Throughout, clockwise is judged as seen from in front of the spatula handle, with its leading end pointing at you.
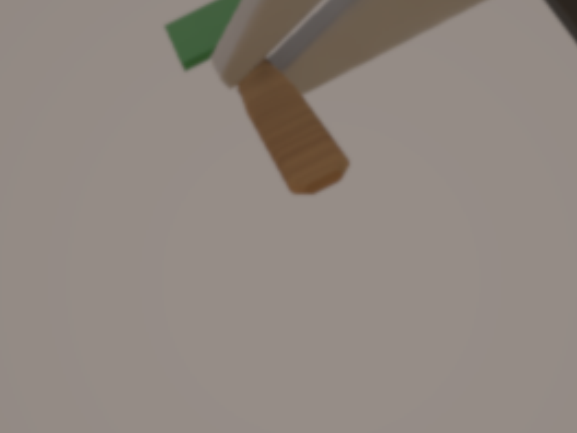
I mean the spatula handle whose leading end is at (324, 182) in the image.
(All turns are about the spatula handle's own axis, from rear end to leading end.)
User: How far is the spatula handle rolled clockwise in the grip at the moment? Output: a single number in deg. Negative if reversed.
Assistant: +18.3
